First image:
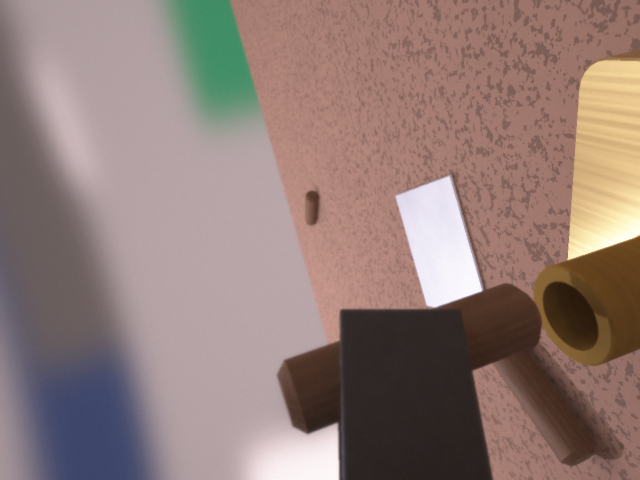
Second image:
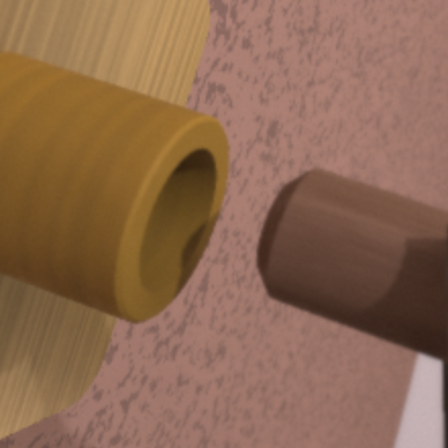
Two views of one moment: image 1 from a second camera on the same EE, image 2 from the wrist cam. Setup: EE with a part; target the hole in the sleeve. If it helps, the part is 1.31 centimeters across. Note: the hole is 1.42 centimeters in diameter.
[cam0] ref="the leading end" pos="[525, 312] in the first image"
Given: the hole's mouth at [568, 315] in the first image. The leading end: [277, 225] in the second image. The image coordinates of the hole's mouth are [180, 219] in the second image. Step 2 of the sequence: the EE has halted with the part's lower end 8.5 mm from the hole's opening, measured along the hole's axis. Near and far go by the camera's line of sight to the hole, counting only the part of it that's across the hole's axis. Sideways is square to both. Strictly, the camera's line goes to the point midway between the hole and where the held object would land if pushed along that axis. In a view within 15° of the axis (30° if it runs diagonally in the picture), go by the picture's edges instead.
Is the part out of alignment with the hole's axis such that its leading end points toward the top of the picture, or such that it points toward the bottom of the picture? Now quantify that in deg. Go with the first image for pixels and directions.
0 deg
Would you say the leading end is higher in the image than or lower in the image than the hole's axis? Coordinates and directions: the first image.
higher
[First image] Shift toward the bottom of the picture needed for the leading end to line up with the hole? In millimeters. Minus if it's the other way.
3.4
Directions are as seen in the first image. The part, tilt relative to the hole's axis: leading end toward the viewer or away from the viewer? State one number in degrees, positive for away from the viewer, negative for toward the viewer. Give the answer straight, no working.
0
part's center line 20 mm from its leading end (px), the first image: [433, 345]
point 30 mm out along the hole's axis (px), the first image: [432, 365]
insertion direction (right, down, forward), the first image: [0.94, -0.28, 0.19]
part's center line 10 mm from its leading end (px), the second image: [374, 260]
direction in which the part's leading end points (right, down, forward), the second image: [-0.94, -0.29, 0.20]
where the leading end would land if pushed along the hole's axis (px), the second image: [198, 198]
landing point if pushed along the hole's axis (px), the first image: [561, 299]
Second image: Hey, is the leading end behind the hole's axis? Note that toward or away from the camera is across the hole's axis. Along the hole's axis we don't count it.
yes
